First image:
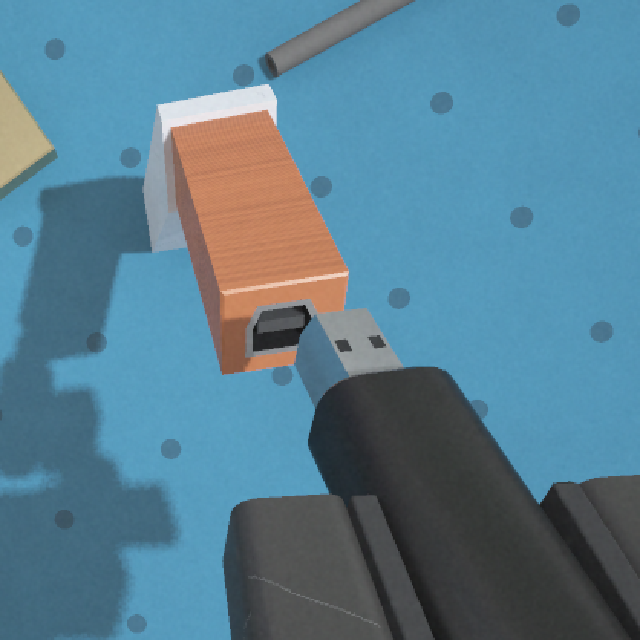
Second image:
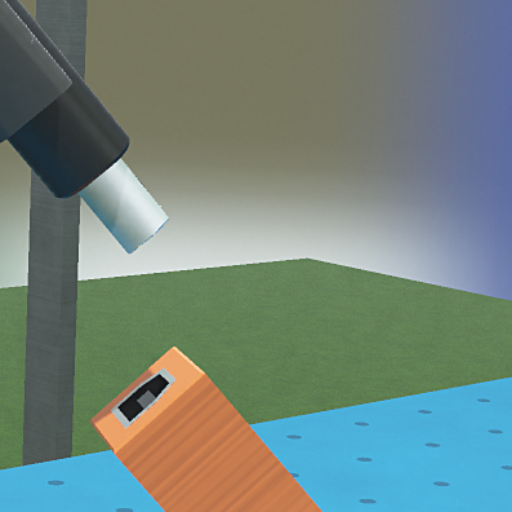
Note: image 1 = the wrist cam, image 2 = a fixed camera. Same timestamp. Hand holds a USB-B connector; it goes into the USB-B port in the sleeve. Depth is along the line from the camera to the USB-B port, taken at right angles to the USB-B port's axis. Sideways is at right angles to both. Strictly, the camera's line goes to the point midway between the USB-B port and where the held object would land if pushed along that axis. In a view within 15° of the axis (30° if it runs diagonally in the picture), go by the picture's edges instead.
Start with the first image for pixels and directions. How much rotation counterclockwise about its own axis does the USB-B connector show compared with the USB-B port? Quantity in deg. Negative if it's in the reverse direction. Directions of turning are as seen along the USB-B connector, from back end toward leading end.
-6
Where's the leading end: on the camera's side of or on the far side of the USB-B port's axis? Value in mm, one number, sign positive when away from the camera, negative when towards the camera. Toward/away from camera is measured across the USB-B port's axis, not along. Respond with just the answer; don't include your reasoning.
-13.9
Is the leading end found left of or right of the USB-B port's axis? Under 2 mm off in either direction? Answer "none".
Right
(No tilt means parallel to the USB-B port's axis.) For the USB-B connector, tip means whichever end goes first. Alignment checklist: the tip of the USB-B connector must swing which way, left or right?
right
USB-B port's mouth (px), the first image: (282, 328)
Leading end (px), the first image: (333, 334)
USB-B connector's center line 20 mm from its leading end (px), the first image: (410, 472)
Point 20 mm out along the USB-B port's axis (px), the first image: (321, 433)
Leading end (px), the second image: (145, 230)
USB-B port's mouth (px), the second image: (144, 396)
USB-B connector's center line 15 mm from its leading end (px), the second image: (77, 148)
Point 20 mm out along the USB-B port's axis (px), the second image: (53, 291)
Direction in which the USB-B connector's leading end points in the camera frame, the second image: [0.58, 0.73, 0.36]
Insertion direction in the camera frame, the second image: [0.60, 0.74, 0.29]
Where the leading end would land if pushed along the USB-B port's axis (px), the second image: (225, 326)
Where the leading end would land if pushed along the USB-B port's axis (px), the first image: (292, 241)
